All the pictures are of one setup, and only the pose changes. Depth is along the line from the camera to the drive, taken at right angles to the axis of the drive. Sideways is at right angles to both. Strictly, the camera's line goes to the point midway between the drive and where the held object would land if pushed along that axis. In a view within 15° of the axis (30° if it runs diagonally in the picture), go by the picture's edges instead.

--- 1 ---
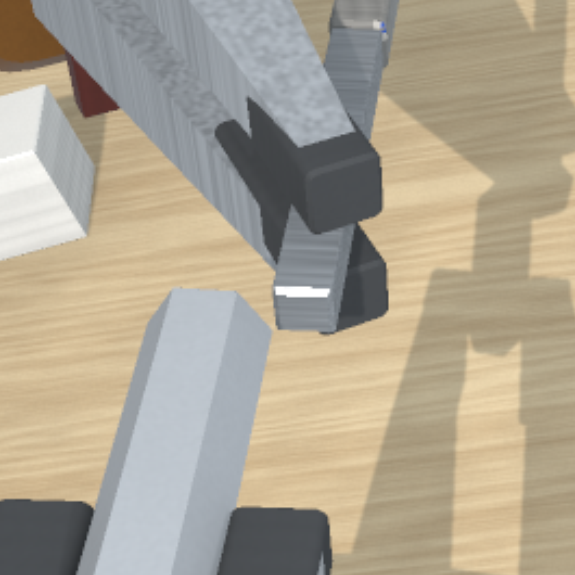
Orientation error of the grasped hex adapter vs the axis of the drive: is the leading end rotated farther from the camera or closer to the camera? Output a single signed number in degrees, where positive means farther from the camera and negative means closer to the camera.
-3

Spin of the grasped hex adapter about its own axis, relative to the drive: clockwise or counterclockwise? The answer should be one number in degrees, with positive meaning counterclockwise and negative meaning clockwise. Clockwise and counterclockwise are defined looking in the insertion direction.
-2

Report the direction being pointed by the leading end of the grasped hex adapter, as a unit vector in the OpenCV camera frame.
[0.00, -0.70, 0.71]

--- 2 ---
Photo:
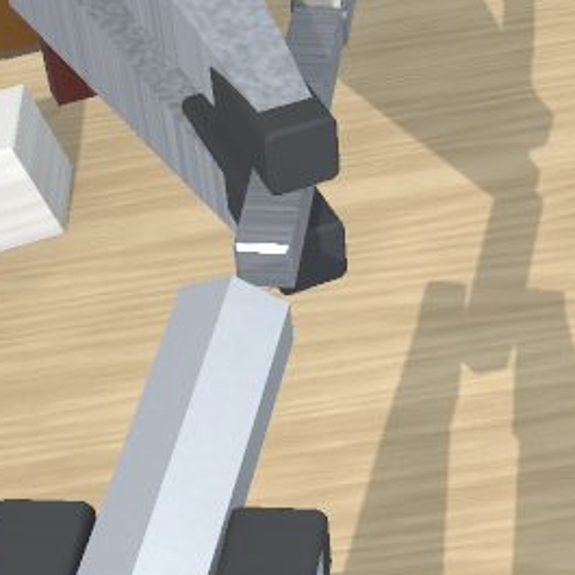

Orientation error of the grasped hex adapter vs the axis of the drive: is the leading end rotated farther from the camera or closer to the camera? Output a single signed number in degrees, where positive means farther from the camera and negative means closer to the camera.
-12

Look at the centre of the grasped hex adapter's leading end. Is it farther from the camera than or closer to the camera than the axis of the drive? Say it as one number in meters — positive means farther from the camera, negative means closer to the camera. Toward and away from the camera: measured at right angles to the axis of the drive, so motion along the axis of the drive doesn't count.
-0.0056

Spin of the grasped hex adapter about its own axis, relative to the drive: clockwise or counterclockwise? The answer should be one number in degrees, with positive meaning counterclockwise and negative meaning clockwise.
27

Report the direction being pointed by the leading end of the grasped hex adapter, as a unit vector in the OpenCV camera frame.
[0.11, -0.78, 0.62]

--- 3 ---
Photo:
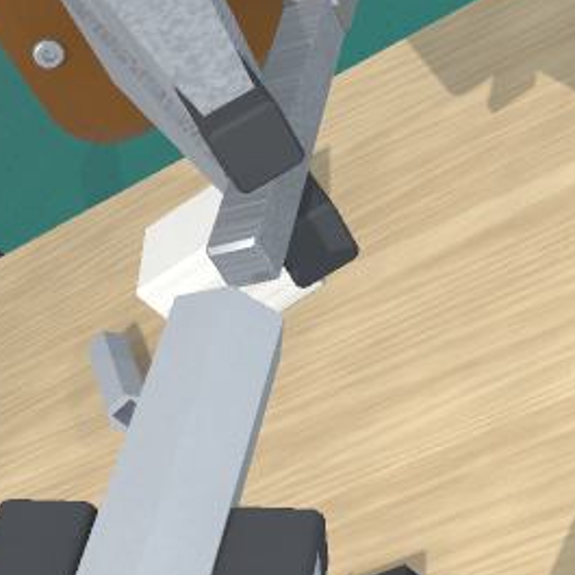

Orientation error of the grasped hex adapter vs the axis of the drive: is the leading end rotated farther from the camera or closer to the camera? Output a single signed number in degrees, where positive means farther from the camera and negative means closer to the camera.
-3

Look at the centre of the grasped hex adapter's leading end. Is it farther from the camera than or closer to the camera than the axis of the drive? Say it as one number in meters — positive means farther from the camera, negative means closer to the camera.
-0.0033

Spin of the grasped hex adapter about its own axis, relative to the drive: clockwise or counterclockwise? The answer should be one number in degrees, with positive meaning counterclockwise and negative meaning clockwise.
1

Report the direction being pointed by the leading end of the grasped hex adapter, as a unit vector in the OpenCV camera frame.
[0.06, -0.70, 0.71]

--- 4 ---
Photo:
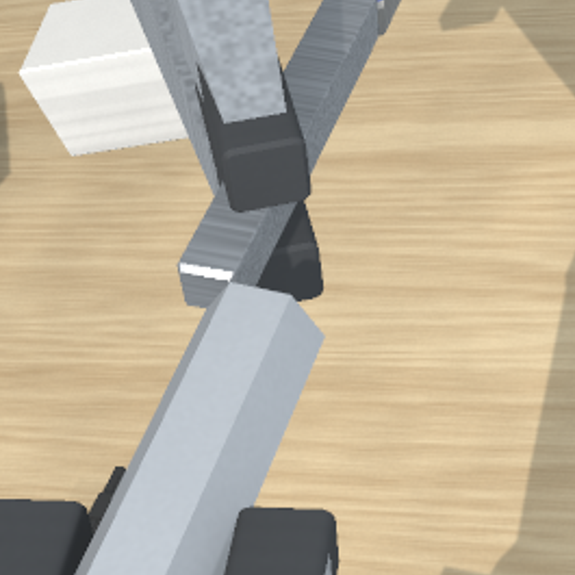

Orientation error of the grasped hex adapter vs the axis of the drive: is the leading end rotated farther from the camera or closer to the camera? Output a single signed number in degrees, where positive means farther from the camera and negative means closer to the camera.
-3

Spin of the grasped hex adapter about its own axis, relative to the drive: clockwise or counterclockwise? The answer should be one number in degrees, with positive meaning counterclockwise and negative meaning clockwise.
-3

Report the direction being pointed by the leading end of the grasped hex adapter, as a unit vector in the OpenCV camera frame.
[0.20, -0.73, 0.65]

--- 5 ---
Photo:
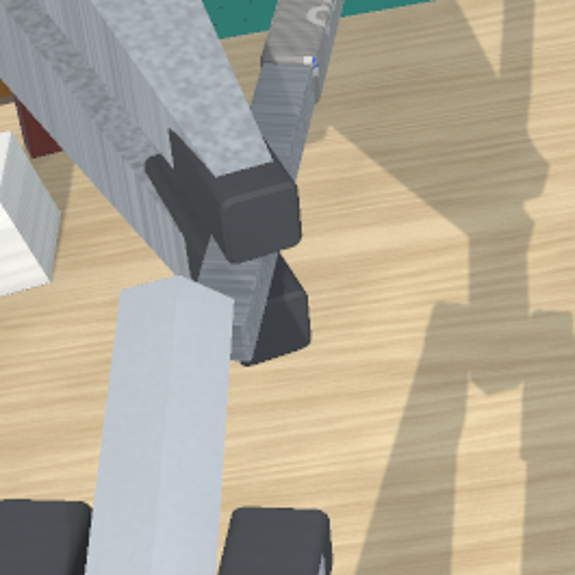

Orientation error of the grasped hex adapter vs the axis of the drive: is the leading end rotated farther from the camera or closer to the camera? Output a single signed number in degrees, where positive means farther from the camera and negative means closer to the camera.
-8

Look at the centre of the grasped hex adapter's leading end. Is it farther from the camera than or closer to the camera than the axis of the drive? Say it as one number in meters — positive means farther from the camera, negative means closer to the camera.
-0.0040

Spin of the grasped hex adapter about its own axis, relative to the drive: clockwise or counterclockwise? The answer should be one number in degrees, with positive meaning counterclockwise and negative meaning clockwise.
19

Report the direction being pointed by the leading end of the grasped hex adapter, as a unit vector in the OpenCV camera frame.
[-0.10, -0.77, 0.63]

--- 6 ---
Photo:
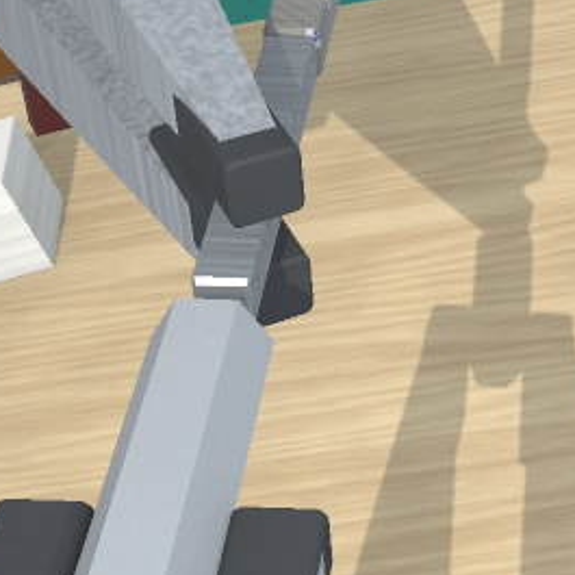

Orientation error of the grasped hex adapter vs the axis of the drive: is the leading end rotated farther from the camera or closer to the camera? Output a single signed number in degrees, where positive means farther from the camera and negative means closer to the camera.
0

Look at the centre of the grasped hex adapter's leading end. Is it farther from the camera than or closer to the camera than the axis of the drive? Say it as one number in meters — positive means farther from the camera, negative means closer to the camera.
0.0000

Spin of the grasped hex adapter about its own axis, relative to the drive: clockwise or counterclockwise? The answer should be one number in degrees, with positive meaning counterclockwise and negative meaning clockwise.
0

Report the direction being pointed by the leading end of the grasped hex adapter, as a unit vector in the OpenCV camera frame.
[-0.01, -0.64, 0.77]

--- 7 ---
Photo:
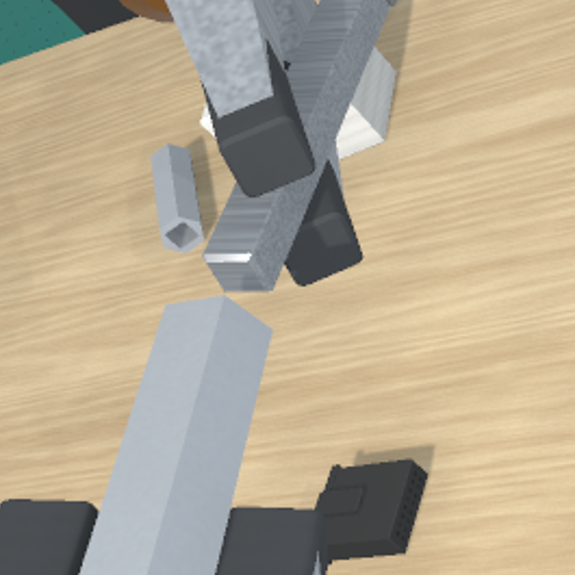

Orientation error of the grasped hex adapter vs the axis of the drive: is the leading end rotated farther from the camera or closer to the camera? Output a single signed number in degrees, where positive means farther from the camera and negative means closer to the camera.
13

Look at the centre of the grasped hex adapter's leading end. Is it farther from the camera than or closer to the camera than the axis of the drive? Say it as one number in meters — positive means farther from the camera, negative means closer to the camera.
-0.0033

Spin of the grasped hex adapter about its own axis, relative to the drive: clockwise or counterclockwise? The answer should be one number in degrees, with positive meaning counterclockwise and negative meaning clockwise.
-1

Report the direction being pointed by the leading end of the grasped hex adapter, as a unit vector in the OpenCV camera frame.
[-0.01, -0.64, 0.77]

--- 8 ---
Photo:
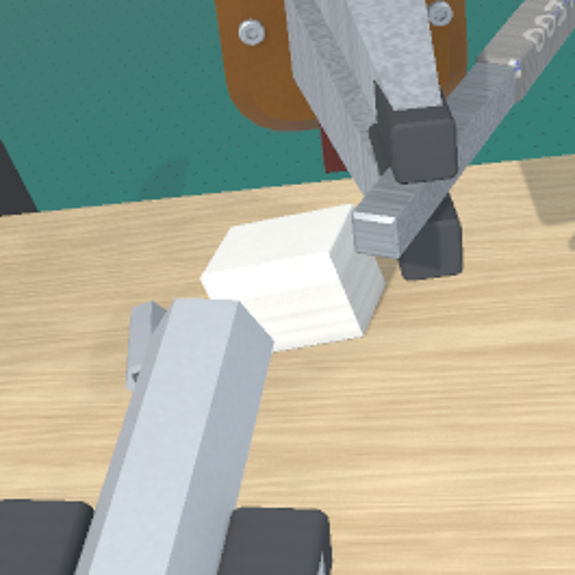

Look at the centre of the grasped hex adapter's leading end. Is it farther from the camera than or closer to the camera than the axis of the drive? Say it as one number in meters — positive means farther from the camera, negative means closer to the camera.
-0.0094

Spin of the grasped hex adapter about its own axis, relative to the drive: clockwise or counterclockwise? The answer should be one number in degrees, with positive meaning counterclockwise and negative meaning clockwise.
-4

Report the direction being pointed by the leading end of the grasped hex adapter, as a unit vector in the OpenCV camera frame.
[-0.01, -0.64, 0.77]
